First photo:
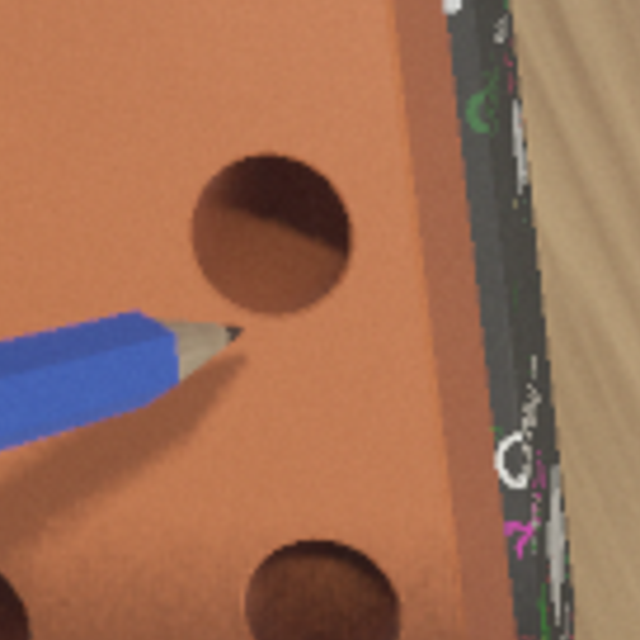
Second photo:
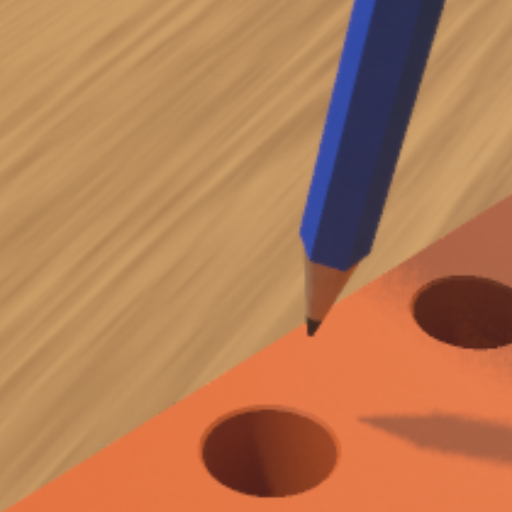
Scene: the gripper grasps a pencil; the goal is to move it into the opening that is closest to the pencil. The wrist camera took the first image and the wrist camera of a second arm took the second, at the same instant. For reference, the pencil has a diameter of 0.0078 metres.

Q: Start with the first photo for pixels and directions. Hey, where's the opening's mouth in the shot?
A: (269, 236)
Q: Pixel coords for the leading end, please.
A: (239, 330)
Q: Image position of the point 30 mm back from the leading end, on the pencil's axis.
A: (50, 382)
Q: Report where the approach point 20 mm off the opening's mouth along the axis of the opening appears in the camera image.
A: (227, 284)
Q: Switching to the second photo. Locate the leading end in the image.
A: (310, 333)
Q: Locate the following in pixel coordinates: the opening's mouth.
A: (270, 449)
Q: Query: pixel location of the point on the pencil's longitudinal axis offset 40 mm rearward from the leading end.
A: (375, 92)
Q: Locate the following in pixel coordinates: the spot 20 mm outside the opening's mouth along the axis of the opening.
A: (274, 314)
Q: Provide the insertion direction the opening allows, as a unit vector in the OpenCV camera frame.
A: [-0.15, 0.76, 0.63]
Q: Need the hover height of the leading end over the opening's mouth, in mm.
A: 15 mm
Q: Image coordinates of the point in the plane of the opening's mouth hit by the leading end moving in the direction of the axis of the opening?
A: (305, 430)
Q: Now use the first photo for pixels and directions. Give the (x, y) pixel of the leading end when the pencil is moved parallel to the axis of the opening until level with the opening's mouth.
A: (269, 291)
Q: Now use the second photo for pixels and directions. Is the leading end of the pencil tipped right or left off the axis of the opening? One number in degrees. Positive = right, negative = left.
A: -7
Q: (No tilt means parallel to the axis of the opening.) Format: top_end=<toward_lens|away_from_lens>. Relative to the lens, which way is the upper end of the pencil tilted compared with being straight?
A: top_end=toward_lens
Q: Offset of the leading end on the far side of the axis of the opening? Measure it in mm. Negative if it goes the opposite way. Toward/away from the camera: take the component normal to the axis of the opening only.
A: 4
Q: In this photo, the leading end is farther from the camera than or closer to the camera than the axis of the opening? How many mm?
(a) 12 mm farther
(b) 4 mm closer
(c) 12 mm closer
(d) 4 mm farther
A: d
